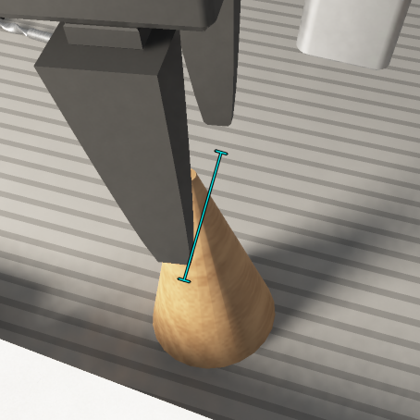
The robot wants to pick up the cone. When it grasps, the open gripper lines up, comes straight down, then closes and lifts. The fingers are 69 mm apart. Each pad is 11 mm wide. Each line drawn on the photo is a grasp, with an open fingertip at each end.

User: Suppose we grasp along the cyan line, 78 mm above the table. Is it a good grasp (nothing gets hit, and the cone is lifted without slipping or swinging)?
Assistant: Yes
